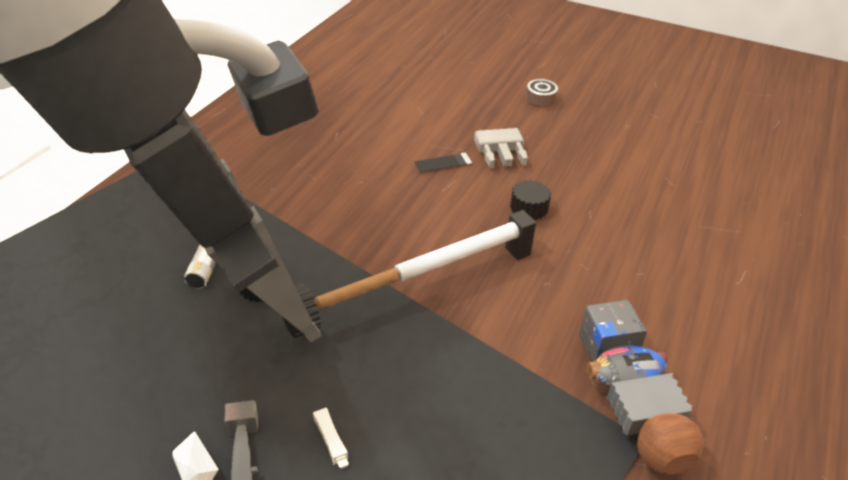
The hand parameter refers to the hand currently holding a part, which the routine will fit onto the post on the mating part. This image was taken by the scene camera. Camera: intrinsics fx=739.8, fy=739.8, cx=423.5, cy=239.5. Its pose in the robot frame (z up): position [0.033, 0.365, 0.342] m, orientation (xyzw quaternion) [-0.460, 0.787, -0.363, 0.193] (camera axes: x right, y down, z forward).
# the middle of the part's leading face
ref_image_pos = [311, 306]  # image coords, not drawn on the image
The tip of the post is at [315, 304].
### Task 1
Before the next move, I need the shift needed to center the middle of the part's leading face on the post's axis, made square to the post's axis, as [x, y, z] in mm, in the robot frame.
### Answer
[-0.1, 0.0, 0.0]

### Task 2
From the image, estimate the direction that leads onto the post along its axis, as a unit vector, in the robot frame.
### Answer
[0.00, -1.00, 0.00]

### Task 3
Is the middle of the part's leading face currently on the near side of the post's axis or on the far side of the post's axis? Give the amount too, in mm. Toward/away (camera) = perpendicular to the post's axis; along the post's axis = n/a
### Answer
Can't tell exactly from this view: probably between 8.0 mm to the near side and 3.0 mm to the far side. A closer look or another angle would help.
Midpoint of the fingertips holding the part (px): [301, 313]
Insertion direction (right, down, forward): [0.86, -0.31, 0.39]
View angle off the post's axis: 76°
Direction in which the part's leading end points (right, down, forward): [0.86, -0.31, 0.40]
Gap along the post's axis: 2.9 mm
